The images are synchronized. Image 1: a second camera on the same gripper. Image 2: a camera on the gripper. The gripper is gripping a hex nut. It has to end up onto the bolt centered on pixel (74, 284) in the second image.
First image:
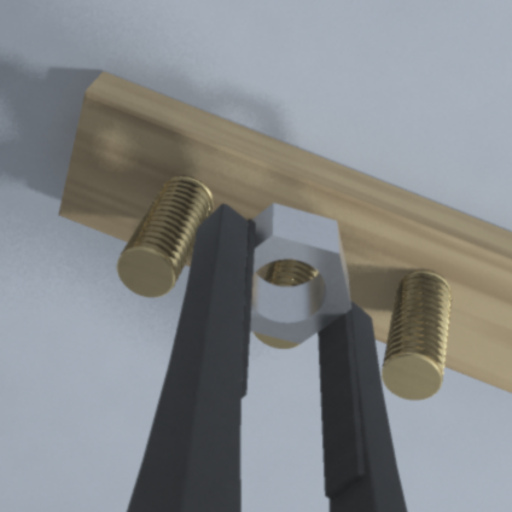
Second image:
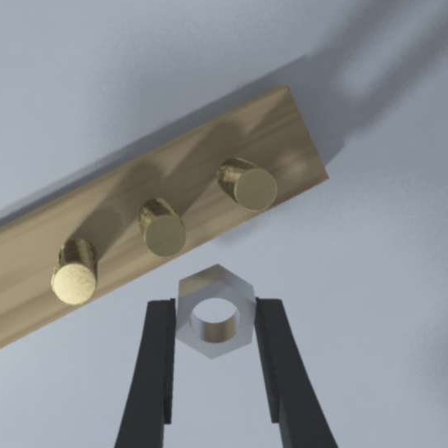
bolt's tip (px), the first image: (411, 378)
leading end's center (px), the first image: (287, 256)
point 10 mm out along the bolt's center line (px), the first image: (406, 415)
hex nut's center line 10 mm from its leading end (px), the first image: (287, 290)
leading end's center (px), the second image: (214, 301)
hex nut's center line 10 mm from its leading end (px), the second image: (215, 320)
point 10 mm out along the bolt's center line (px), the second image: (72, 296)
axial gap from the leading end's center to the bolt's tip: 6 mm
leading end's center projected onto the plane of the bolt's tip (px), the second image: (210, 294)
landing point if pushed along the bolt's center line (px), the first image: (293, 238)
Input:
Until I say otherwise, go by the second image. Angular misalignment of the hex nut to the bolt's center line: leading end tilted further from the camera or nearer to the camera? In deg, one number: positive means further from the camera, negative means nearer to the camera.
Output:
-7
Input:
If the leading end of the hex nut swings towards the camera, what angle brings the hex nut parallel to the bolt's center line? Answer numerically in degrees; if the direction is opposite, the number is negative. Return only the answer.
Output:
-7
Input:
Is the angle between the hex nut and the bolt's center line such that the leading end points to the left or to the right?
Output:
right
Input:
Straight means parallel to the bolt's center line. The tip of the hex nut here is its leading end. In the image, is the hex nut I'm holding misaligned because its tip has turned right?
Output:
Yes
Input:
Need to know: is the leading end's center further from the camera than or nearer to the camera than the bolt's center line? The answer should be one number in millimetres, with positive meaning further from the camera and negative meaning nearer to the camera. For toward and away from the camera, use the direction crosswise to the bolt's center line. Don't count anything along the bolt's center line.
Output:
11
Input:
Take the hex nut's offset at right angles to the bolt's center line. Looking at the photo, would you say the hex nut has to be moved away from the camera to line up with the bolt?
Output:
No
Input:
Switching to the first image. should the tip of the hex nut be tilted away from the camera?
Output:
no
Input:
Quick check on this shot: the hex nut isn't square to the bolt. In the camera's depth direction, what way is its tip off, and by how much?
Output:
Away from the camera, 3°
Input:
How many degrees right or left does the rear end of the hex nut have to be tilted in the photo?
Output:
11° left.
